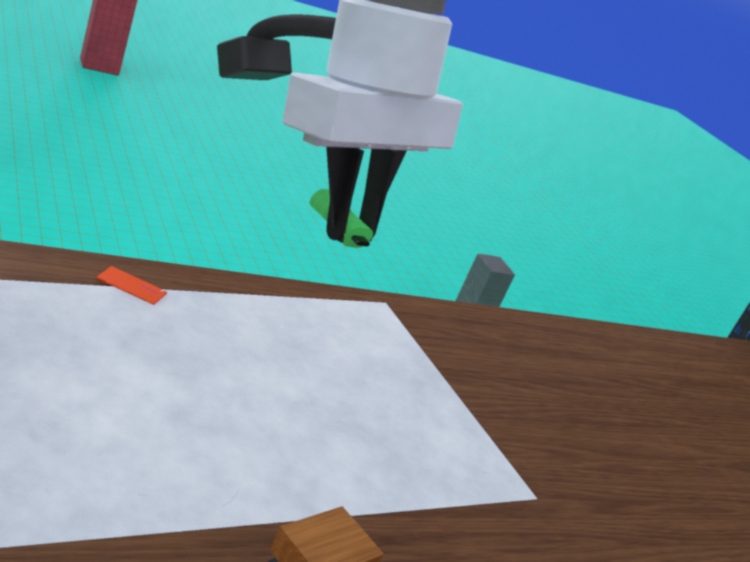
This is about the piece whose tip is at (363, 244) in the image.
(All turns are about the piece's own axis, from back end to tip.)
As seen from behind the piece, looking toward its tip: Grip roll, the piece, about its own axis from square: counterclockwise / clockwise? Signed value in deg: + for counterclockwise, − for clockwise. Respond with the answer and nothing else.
9

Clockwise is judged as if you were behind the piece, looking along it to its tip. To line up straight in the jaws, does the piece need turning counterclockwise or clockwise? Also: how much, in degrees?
clockwise, 9 degrees
